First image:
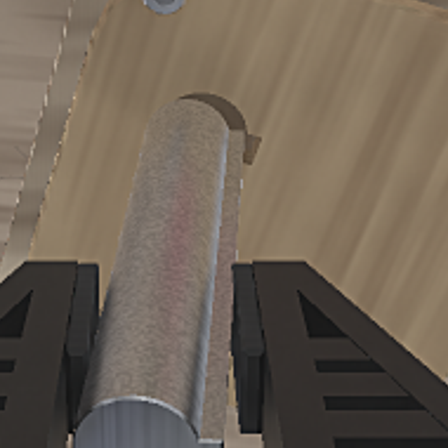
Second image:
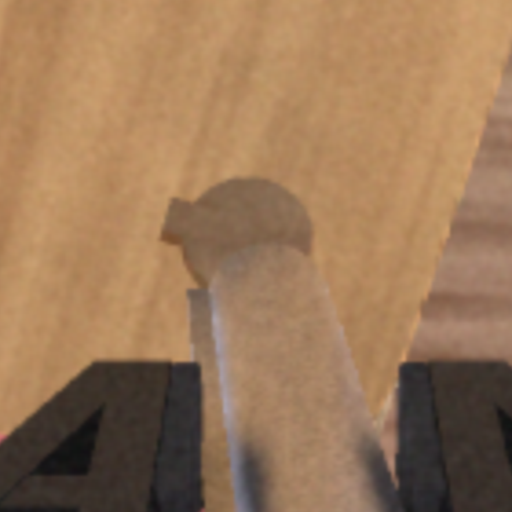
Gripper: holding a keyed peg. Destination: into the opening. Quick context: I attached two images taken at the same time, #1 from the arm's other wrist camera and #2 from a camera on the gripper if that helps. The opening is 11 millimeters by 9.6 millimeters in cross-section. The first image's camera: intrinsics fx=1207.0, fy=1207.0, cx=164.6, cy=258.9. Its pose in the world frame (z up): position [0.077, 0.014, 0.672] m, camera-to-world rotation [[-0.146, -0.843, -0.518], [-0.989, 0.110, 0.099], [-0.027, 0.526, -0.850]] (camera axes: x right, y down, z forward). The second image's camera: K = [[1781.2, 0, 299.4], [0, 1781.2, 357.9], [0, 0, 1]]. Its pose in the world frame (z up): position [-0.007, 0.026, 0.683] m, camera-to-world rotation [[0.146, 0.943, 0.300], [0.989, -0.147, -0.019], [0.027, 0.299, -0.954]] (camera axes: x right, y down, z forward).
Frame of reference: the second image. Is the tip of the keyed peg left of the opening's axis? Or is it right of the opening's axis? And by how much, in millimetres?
Right, 1.4 mm
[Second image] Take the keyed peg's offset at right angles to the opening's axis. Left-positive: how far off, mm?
-1.4 mm
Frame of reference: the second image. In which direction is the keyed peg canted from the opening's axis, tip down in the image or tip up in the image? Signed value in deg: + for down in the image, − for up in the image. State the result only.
-2
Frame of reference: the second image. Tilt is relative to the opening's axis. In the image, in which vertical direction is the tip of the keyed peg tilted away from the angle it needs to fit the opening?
Up
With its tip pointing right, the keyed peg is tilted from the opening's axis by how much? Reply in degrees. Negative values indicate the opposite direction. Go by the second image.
-3
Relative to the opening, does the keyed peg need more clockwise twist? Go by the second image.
Yes.
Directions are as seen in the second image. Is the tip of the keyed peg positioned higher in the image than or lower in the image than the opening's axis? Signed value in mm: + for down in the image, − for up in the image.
2.7
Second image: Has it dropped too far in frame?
Yes
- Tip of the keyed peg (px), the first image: (187, 138)
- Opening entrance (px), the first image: (200, 135)
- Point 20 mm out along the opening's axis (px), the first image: (200, 233)
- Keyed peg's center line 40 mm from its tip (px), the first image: (148, 373)
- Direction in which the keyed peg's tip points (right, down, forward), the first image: [0.08, -0.50, 0.86]
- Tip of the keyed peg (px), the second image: (267, 301)
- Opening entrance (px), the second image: (247, 242)
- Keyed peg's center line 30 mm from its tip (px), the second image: (305, 469)
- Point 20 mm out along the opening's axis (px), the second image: (247, 320)
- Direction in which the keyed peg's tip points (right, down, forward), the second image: [-0.08, -0.33, 0.94]
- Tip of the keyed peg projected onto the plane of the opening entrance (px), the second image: (267, 278)
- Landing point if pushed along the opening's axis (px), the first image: (188, 111)
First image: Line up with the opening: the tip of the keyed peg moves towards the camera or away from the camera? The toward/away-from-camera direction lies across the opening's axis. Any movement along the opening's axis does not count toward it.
Away
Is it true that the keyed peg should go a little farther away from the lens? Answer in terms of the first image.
Yes
